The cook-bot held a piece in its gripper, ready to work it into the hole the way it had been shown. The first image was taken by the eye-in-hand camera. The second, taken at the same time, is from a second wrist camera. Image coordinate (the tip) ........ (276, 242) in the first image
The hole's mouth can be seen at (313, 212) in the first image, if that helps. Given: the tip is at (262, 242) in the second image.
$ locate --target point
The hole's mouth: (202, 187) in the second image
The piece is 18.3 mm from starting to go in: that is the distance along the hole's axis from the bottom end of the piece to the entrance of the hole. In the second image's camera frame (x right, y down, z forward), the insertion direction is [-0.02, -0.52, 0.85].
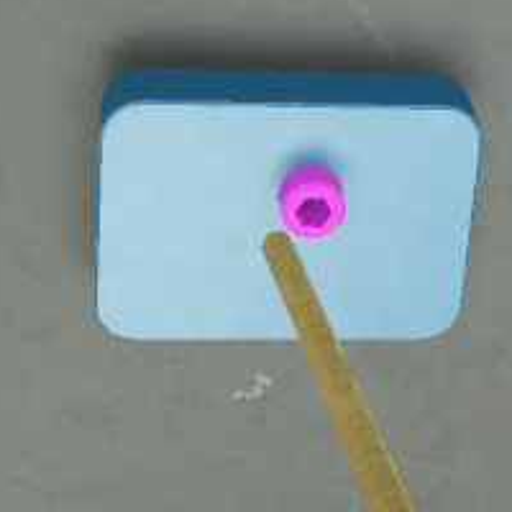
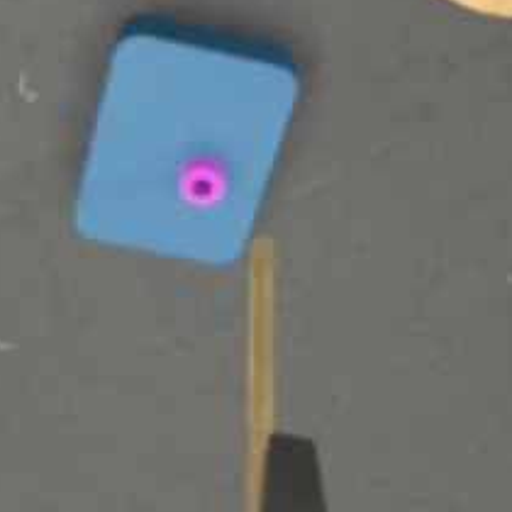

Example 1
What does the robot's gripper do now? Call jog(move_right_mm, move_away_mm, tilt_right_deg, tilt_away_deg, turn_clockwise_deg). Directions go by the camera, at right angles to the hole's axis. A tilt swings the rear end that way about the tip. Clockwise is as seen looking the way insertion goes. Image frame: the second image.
jog(-9.1, 3.4, 2, -9, 5)
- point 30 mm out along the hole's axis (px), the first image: (343, 389)
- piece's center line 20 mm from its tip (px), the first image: (331, 369)
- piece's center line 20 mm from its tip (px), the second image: (261, 355)
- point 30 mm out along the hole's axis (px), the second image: (199, 316)
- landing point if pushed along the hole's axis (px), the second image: (258, 169)
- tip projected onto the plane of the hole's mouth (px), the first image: (263, 146)
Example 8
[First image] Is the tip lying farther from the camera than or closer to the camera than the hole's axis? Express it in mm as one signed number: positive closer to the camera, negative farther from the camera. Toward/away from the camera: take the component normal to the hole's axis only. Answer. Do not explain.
8.8
